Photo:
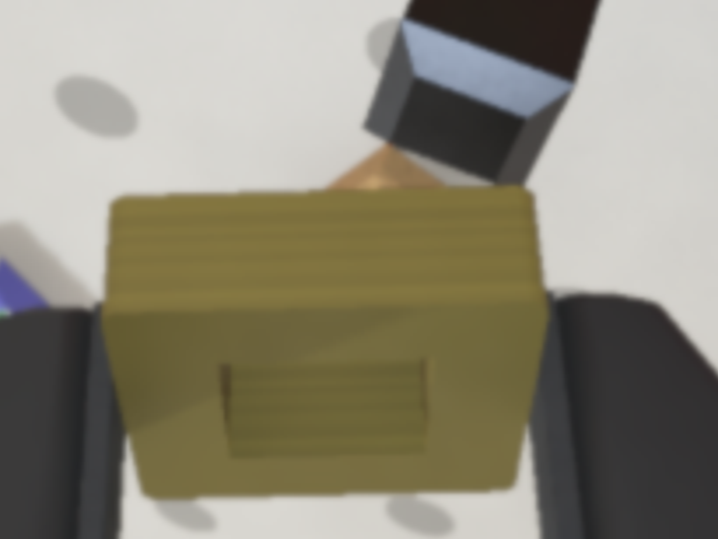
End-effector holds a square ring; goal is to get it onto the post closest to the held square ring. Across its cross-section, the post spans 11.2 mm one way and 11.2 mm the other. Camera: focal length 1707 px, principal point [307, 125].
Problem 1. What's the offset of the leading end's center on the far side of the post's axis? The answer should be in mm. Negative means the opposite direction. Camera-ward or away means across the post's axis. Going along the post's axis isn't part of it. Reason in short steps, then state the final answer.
Leading end at [323, 296], post at [455, 131]
Gap along the axis ≈ 10.8 mm
Pushed straight on, it lands at [374, 165]
Its miss has a component of 60.5 px to the far side
Scale that way ≈ 9.87 px/mm
Offset = 60.5 / 9.87 = 6.1 mm
=> 6.1
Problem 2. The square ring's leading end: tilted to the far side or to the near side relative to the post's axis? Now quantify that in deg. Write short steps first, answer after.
If it were straight, the square ring would be seen about 57° from end-on
It's seen about 59° from end-on
Its rear end leans 59 - 57 = 2° to the far side, so its leading end points to the near side
=> near side, 2°
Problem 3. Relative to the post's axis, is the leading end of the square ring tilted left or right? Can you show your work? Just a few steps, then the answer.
Leading end at [323, 296]
10 mm back along its center line: [327, 447]
If it were straight, that would be at [270, 433]
The difference has a component of 58.2 px right
At about 17.46 px/mm, that's 58.2 / 17.46 = 3.3 mm
Its rear end leans asin(3.3 / 10) = 19° that way, so its leading end points left
=> left
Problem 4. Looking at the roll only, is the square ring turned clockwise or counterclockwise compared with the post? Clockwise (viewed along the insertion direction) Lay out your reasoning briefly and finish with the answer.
Across its leading end, its midline runs from [128, 301] to [519, 291]
Matched to the post, that would run from [128, 280] to [512, 312]
So it's rolled about 12° counterclockwise
=> counterclockwise
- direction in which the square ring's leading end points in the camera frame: [-0.02, -0.81, 0.59]
